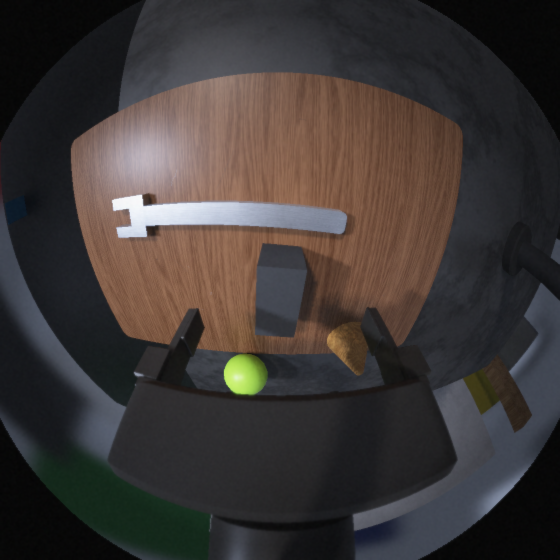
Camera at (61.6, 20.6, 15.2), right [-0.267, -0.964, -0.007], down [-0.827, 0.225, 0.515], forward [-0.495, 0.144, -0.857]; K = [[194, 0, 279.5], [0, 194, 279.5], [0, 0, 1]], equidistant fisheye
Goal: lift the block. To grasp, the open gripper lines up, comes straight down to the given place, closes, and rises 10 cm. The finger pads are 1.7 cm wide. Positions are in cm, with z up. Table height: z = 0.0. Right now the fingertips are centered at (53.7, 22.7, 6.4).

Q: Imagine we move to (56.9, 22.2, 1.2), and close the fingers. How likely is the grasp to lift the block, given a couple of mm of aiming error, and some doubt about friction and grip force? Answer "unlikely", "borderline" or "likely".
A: borderline

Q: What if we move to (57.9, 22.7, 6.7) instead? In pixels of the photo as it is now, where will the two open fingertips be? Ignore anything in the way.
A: (167, 263) and (362, 261)

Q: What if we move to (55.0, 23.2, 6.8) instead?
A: (183, 307) and (356, 308)

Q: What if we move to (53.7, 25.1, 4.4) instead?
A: (185, 305) and (322, 306)

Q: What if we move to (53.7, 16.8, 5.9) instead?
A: (289, 295) and (430, 291)
